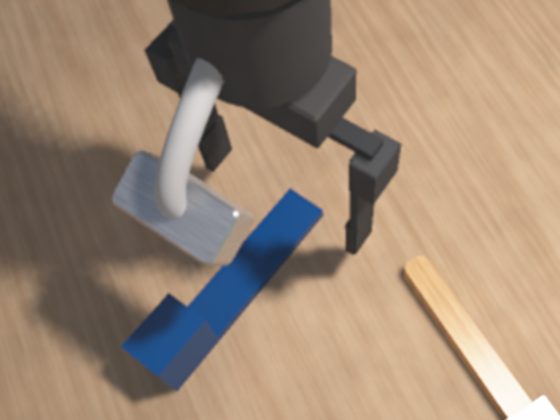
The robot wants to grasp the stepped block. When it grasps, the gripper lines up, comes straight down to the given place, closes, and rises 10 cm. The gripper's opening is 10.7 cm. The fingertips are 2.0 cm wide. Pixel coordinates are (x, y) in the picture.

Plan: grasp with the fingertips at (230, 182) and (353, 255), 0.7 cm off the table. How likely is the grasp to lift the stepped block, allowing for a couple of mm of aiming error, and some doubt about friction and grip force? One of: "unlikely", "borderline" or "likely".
borderline
